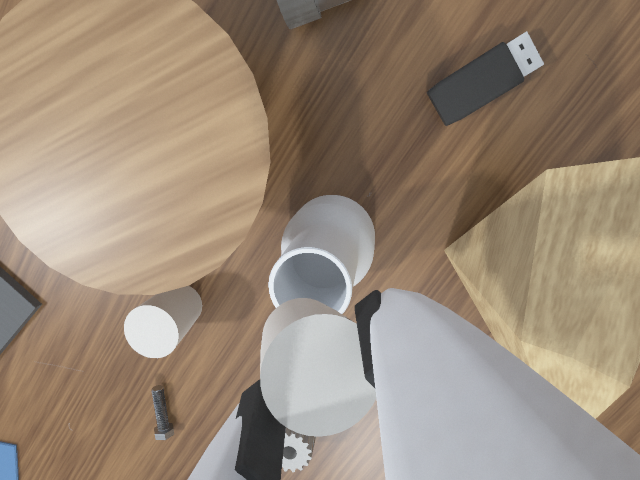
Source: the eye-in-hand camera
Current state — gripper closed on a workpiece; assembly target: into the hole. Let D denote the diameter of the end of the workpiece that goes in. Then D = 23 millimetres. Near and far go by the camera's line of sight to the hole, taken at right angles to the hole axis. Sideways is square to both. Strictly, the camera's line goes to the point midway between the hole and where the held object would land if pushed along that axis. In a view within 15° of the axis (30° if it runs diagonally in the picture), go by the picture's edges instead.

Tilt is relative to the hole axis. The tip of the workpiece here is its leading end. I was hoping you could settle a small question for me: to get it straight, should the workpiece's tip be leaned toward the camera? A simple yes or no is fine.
Yes
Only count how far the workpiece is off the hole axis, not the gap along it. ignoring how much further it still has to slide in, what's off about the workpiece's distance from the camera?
it's too far
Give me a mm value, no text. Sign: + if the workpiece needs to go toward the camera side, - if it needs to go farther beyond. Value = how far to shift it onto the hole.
2.2
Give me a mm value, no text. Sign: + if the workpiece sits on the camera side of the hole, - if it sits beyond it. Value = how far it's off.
-2.2
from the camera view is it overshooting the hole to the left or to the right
to the right
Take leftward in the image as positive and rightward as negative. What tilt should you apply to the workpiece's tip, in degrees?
-11.0°
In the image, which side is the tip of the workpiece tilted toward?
Left
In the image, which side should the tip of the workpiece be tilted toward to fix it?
Right
